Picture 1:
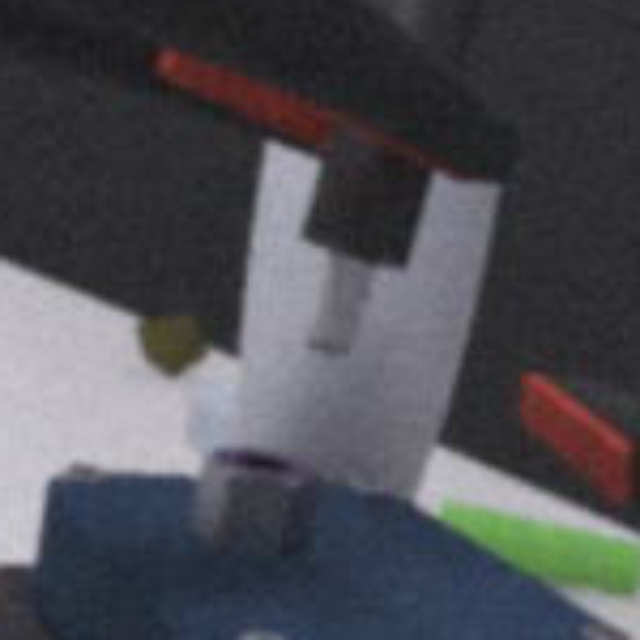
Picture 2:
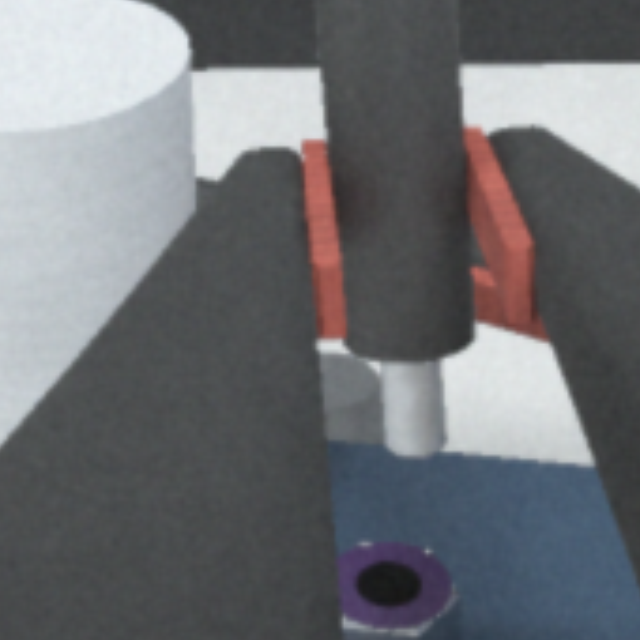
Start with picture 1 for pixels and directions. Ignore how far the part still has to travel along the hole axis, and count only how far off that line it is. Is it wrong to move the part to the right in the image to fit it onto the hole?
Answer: Yes
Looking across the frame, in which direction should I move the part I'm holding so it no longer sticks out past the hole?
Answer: To the left.
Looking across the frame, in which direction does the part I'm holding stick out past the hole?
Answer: To the right.
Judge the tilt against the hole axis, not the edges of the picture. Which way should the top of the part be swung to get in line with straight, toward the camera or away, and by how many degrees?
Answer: Toward the camera, 10°
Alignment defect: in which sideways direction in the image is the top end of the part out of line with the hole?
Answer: Right
